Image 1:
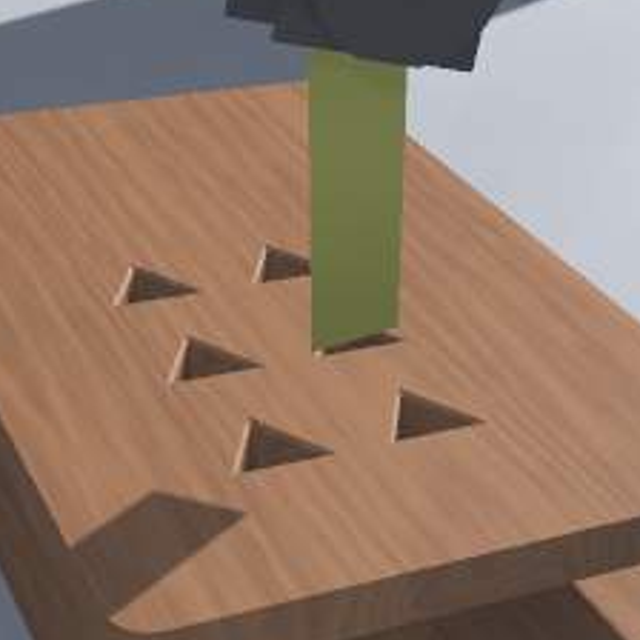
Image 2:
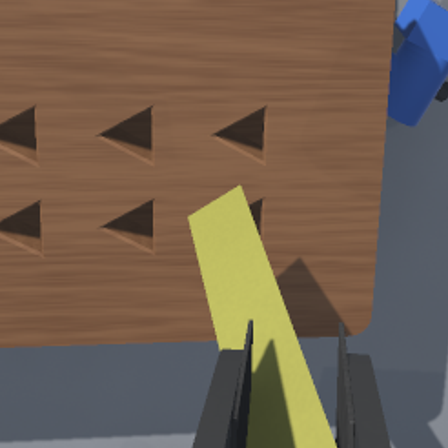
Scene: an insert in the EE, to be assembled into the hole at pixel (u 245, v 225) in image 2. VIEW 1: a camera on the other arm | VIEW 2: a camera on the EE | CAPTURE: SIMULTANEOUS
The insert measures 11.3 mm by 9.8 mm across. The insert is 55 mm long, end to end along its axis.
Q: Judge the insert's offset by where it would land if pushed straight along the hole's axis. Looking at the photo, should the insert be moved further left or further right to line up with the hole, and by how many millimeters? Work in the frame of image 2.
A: Further right, 4.5 mm

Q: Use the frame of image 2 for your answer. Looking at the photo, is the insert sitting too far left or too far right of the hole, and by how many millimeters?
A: Too far left, 4.5 mm

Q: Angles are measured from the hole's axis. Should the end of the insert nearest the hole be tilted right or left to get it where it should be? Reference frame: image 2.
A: right

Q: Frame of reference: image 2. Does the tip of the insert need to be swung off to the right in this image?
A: Yes.

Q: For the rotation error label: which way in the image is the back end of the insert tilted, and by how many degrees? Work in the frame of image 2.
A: Right, 12°

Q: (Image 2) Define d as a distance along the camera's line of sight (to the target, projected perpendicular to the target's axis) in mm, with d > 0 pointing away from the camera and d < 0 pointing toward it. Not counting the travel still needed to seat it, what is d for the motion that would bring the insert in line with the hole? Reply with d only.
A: 11.2

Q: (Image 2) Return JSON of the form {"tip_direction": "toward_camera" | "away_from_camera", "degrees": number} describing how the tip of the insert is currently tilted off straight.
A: {"tip_direction": "toward_camera", "degrees": 8}

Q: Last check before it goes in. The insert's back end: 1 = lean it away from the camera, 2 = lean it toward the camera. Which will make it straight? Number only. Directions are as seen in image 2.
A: 2
